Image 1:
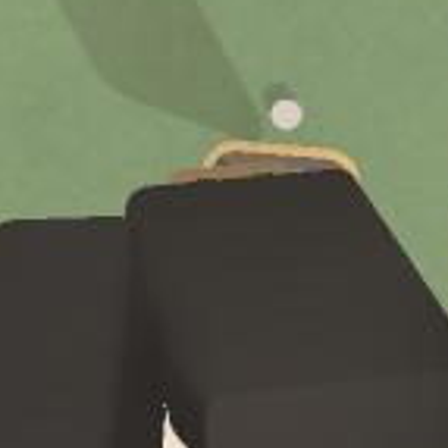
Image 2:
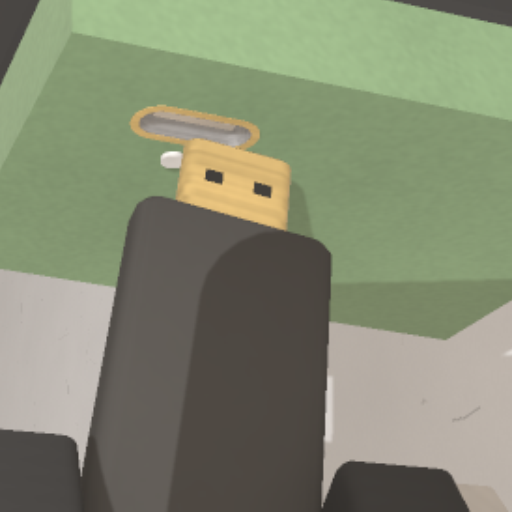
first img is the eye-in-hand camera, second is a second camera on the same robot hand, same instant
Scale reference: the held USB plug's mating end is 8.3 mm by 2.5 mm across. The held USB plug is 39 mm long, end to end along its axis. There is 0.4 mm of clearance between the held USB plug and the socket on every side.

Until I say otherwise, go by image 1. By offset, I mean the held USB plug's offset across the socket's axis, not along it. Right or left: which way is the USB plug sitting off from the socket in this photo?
left
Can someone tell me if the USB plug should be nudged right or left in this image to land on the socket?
It should be nudged right.
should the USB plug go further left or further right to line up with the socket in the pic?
further right
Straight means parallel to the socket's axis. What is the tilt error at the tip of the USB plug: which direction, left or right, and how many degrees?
Left, 11°
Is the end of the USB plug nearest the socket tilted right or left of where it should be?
left
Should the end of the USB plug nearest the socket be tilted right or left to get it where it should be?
right
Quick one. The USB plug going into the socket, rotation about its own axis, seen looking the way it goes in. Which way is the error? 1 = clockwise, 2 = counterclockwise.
2
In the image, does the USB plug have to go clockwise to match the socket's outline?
Yes.
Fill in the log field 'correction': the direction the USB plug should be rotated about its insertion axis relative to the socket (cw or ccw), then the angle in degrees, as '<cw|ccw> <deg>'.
cw 8
